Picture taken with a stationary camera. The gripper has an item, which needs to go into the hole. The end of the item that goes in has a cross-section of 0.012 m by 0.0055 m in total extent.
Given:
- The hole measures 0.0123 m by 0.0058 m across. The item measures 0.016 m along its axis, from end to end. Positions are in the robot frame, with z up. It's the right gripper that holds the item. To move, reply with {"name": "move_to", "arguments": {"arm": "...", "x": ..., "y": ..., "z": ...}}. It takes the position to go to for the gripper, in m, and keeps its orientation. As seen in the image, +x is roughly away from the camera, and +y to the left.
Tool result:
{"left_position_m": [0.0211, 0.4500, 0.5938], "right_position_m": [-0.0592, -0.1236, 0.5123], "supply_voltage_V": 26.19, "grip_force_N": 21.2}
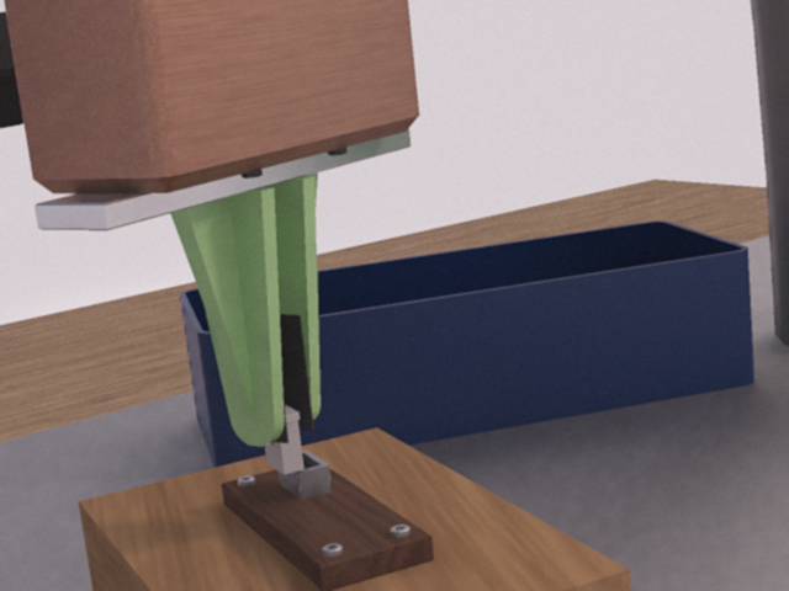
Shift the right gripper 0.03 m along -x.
{"name": "move_to", "arguments": {"arm": "right", "x": -0.0892, "y": -0.1236, "z": 0.5123}}
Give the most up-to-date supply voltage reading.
26.19 V
